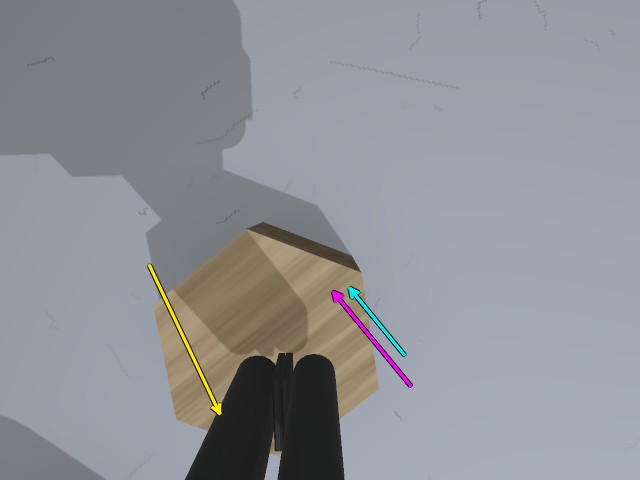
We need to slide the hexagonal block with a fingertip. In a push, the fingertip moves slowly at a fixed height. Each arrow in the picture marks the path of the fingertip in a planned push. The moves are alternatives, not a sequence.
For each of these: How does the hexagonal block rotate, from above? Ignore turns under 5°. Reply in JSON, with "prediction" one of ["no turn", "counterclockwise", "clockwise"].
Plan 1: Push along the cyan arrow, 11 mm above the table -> {"prediction": "counterclockwise"}
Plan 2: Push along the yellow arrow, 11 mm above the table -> {"prediction": "counterclockwise"}
